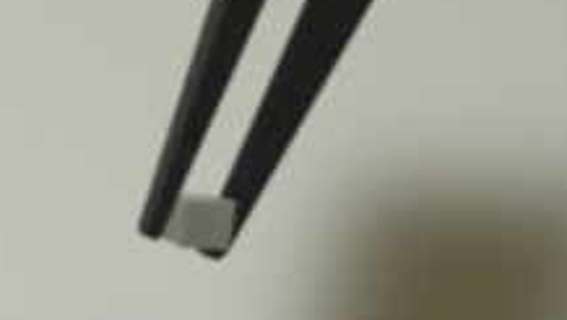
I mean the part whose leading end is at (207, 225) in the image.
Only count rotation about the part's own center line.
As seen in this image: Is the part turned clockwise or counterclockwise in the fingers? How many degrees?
Counterclockwise, 16°

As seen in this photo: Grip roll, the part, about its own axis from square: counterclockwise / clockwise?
Counterclockwise
